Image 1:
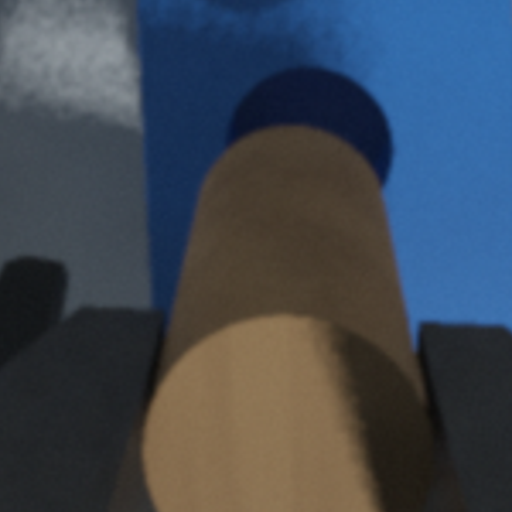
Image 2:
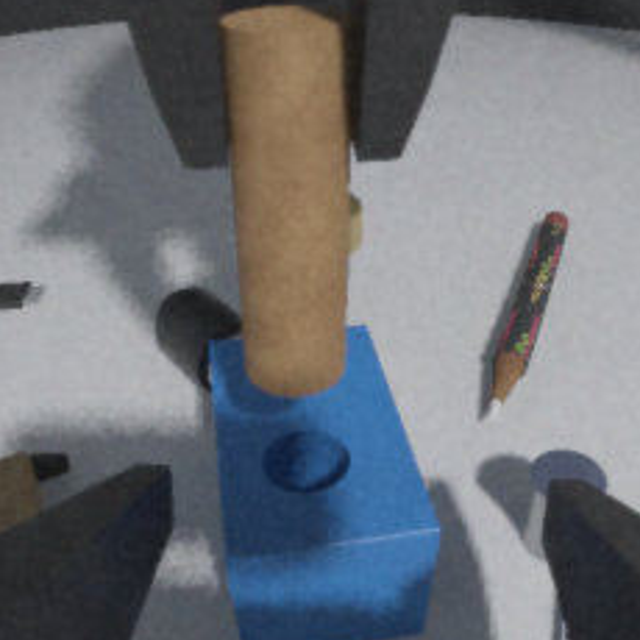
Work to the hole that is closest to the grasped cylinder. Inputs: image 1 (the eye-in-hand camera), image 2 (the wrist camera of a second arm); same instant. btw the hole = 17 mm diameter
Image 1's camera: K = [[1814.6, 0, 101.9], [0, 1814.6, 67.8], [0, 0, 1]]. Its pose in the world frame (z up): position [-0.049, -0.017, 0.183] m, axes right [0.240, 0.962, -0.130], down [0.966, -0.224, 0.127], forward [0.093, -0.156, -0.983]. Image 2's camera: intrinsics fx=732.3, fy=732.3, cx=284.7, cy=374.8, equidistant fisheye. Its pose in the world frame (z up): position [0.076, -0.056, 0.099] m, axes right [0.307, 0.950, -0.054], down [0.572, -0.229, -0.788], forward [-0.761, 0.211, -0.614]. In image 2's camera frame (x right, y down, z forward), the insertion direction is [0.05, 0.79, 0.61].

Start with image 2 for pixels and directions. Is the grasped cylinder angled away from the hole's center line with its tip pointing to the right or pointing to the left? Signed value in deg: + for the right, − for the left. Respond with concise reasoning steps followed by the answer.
Tip at (295, 364)
50 mm back along its center line: (287, 65)
If it were straight, that would be at (277, 62)
The difference has a component of 9.9 px to the right
At about 7.64 px/mm, that's 9.9 / 7.64 = 1.3 mm
Its tail end leans asin(1.3 / 50) = 1° that way, so its tip points to the left
Answer: -1
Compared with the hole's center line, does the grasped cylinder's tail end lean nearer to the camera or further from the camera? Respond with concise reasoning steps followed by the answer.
If it were straight, the grasped cylinder would be seen about 53° from end-on
It's seen about 51° from end-on
Its tail end leans 53 - 51 = 2° nearer to the camera, so its tip points further from the camera
Answer: nearer
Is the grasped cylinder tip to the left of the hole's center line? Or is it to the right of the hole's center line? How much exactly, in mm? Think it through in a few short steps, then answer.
Tip at (295, 364), hole at (305, 460)
Gap along the axis ≈ 24.4 mm
Pushed straight in, it lands at (301, 468)
Its miss has a component of 5.2 px to the left
Scale that way ≈ 5.31 px/mm
Offset = 5.2 / 5.31 = 1.0 mm
Answer: 1.0 mm left
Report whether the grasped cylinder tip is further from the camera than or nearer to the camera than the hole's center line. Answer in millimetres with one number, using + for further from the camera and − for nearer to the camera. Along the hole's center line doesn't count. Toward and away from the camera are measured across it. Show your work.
Tip at (295, 364), hole at (305, 460)
Gap along the axis ≈ 24.4 mm
Pushed straight in, it lands at (301, 468)
Its miss has a component of 7.4 px nearer to the camera
Scale that way ≈ 3.74 px/mm
Offset = 7.4 / 3.74 = 2.0 mm
Answer: -2.0
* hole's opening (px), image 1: (308, 149)
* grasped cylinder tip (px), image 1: (291, 218)
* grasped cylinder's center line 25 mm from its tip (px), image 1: (289, 299)
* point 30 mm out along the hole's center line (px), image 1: (302, 210)
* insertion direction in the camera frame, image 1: [0.13, -0.13, 0.98]
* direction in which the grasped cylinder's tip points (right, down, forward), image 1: [0.11, -0.16, 0.98]
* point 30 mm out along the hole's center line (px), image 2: (299, 329)
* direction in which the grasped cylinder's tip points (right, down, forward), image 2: [0.03, 0.77, 0.64]
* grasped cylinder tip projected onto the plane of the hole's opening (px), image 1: (297, 168)
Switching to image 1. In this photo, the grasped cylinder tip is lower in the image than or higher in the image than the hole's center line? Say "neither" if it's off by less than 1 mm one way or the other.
lower
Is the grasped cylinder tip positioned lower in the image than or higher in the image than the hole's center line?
lower
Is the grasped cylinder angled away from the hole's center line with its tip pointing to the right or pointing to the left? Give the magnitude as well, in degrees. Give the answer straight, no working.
1° left
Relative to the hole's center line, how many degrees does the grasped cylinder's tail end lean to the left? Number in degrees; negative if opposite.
-1
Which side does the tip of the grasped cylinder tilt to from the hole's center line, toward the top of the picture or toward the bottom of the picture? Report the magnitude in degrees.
2° up
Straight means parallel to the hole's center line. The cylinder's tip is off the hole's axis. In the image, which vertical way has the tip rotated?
Up
